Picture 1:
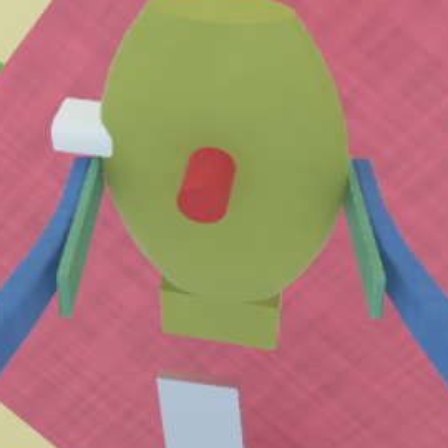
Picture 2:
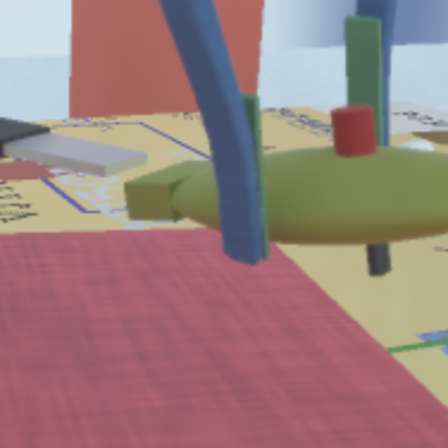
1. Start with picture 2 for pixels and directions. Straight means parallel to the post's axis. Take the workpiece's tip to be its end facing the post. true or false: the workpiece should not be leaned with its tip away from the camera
true
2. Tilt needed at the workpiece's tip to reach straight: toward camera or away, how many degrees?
Toward, 10°
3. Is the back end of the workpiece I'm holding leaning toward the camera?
Yes.
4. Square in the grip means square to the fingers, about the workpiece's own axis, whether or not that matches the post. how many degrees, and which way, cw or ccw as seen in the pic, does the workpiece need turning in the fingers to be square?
10° ccw
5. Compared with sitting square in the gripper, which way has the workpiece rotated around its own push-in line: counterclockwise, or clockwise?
It has rotated clockwise, by 10 degrees.
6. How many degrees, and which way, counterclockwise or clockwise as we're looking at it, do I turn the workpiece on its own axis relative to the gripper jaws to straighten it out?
10 degrees counterclockwise
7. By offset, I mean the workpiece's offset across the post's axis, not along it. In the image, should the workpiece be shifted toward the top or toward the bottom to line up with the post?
Toward the top
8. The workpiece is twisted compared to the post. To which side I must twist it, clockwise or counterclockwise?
Clockwise
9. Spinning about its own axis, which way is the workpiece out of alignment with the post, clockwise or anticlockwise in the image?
It's out anticlockwise.
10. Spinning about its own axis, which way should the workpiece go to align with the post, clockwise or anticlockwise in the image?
It should go clockwise.
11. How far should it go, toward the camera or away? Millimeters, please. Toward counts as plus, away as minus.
-6 mm
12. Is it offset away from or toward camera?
Toward
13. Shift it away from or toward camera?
Away
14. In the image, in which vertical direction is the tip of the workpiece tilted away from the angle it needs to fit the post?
Down
